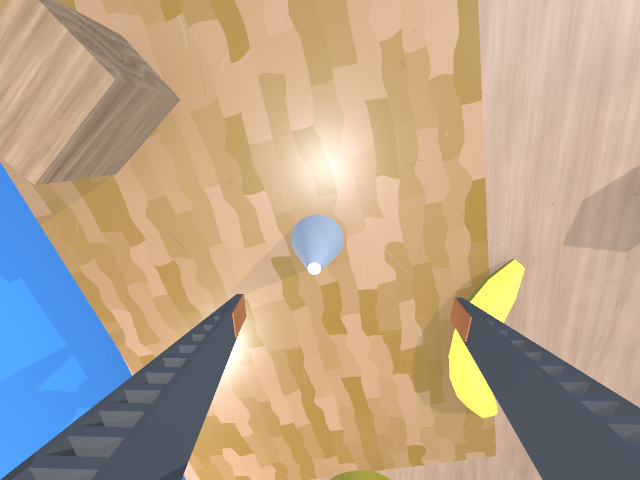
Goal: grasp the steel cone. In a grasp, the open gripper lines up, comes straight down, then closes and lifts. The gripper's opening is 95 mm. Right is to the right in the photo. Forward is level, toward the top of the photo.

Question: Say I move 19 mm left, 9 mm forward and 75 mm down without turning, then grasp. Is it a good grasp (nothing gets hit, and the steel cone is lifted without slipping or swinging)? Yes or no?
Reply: No

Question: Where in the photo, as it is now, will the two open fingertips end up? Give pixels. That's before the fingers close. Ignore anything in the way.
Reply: [248, 234] and [379, 235]

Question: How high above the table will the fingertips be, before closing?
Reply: 33 mm

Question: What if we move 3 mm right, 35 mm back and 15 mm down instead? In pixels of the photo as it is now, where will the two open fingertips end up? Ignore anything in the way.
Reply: [264, 342] and [434, 346]

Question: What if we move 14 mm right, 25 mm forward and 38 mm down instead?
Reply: [285, 230] and [454, 231]

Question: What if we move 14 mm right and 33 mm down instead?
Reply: [285, 273] and [450, 275]

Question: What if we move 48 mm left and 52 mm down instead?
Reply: [196, 258] and [340, 260]

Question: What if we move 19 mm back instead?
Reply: [249, 338] and [445, 342]

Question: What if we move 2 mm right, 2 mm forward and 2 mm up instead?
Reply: [247, 304] and [457, 307]

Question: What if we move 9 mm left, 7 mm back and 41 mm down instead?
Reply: [251, 277] and [405, 279]

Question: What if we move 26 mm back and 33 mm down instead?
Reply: [265, 310] and [420, 313]
